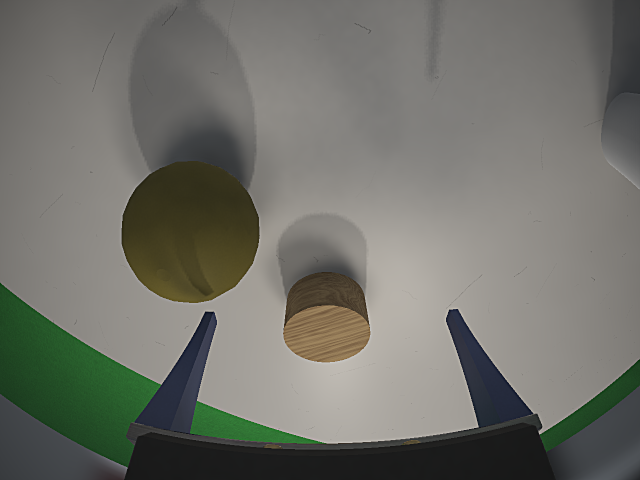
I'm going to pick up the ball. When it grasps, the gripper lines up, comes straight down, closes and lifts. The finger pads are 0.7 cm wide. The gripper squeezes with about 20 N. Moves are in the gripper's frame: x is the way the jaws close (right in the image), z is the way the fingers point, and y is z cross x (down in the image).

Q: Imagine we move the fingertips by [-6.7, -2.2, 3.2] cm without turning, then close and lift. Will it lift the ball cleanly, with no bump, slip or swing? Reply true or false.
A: true
